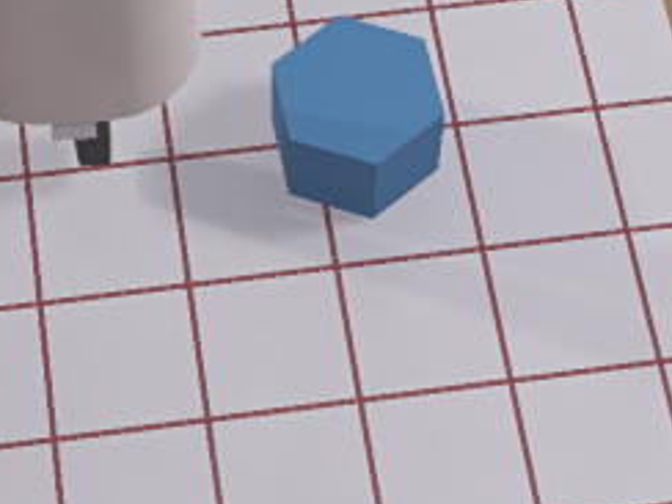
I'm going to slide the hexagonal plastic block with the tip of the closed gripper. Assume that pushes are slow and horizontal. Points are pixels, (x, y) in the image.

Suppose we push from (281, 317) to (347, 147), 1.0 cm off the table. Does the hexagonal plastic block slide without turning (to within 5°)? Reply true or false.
true

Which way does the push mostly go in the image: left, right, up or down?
up
